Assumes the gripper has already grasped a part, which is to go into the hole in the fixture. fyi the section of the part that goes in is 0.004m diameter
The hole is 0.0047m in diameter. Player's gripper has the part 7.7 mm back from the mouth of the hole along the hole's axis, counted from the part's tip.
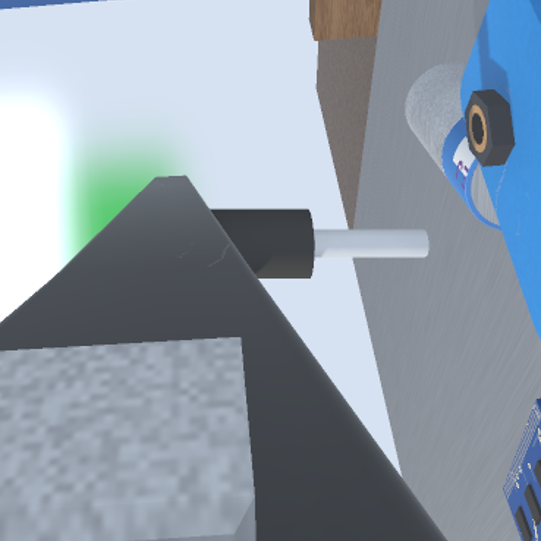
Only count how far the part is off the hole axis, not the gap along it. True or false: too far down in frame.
True

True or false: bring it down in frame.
False

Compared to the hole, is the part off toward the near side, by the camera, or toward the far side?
Toward the far side, 6 mm.

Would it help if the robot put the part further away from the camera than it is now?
No

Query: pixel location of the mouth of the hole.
[477, 128]

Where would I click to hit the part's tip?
[428, 243]

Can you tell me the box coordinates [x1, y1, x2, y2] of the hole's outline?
[471, 112, 483, 144]

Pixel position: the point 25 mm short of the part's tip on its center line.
[261, 243]

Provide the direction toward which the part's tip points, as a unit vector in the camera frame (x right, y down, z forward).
[1.00, 0.01, 0.05]

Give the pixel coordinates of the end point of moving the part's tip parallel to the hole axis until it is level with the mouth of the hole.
[479, 238]

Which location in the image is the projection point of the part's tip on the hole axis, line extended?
[425, 133]
